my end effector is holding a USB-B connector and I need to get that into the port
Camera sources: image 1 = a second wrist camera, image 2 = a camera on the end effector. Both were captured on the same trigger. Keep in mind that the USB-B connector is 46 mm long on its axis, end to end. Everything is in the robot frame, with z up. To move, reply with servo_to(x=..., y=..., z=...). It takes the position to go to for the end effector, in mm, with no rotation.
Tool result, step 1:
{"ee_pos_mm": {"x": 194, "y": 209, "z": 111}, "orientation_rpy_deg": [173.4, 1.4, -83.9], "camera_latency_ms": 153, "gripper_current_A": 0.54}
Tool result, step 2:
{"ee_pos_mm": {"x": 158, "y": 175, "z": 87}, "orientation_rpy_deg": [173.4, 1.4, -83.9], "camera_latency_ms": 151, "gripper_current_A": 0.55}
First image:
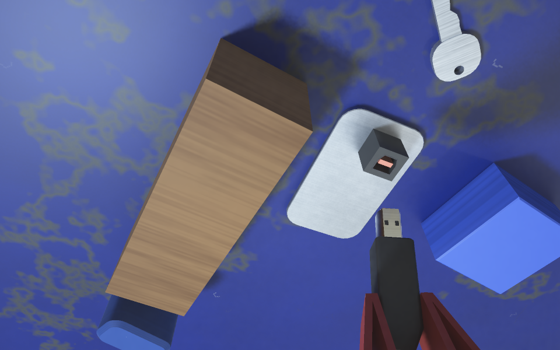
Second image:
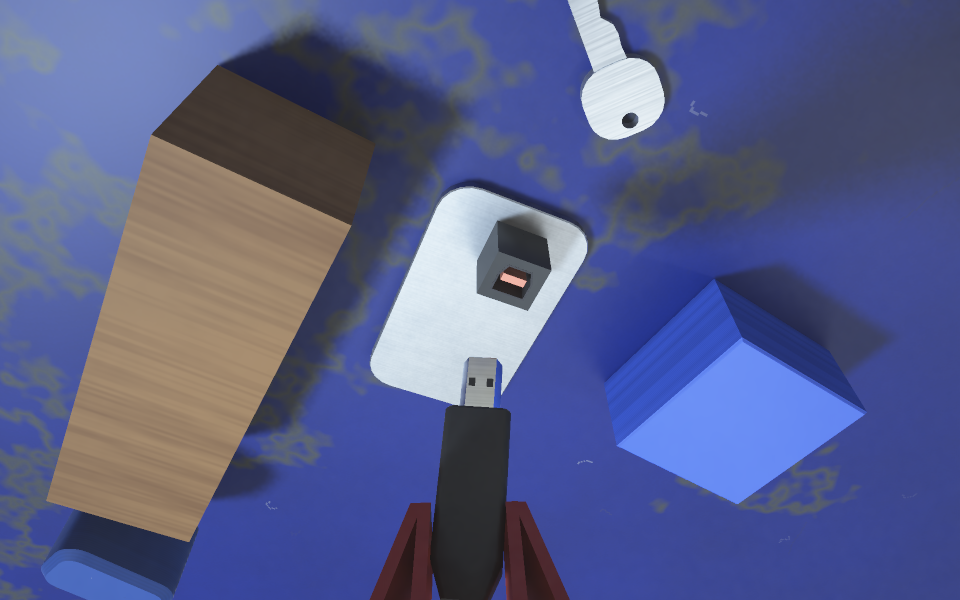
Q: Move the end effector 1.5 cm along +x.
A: servo_to(x=173, y=175, z=87)
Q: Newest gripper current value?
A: 0.55 A
